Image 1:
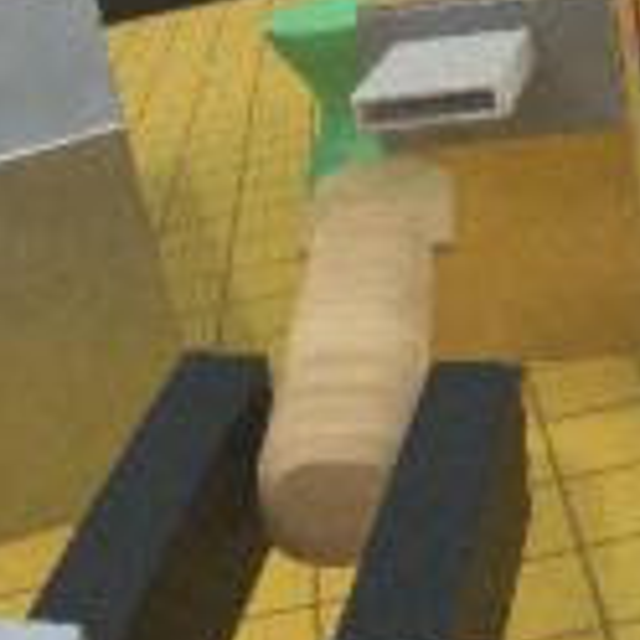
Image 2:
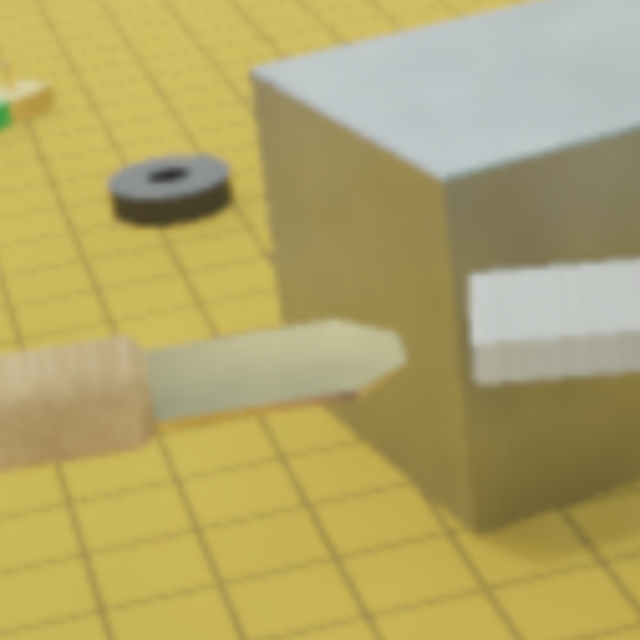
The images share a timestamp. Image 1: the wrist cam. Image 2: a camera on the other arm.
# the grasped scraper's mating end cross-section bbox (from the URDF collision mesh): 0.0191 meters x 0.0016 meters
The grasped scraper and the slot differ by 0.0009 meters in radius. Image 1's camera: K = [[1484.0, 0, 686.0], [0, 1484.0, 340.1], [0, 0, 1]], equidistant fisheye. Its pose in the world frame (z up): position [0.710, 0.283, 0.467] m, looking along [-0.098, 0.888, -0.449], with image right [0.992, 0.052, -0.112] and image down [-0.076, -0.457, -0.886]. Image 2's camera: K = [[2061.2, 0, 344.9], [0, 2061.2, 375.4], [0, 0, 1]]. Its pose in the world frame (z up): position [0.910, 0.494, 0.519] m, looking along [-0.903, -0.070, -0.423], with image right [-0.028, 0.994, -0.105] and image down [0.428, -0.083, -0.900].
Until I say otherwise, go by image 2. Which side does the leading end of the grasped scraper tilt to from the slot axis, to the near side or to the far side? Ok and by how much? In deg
far side, 10°
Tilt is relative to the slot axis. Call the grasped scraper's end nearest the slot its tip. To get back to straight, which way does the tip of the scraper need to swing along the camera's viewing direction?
Toward the camera
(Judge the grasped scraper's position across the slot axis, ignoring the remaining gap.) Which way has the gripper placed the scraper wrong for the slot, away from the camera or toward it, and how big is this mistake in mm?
Away from the camera, 6.0 mm.
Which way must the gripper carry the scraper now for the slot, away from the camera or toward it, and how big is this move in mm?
Toward the camera, 6.0 mm.
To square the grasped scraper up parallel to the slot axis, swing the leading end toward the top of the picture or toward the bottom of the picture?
down
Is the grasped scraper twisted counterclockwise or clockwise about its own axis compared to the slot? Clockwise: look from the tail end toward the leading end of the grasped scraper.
clockwise
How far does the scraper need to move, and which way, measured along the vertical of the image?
2.2 mm toward the top
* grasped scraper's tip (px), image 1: (388, 161)
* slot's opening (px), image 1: (427, 107)
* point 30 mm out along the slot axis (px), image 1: (379, 178)
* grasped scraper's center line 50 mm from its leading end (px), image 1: (367, 299)
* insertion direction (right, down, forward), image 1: [0.05, -0.46, 0.89]
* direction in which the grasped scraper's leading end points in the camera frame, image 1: [-0.14, -0.43, 0.89]
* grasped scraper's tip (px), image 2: (402, 349)
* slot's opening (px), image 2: (472, 327)
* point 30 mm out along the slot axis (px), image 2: (254, 346)
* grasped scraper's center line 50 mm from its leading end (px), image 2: (46, 406)
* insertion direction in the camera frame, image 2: [0.99, -0.08, -0.07]
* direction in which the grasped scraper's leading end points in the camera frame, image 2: [0.98, -0.16, 0.10]
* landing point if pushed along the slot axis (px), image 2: (473, 343)
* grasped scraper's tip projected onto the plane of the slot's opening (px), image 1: (403, 138)
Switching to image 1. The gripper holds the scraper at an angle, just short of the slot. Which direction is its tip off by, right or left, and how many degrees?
Left, 11 degrees
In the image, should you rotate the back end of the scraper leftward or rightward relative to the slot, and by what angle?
Leftward, 11°
